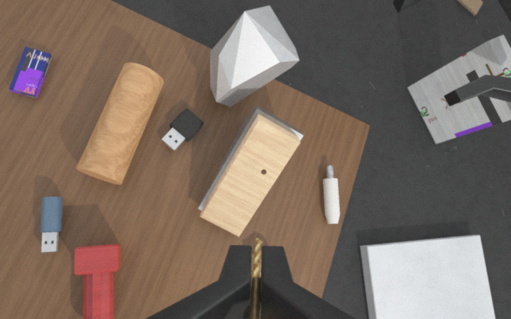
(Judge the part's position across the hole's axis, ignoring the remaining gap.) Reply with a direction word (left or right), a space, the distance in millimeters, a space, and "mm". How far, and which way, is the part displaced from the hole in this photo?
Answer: left 3 mm
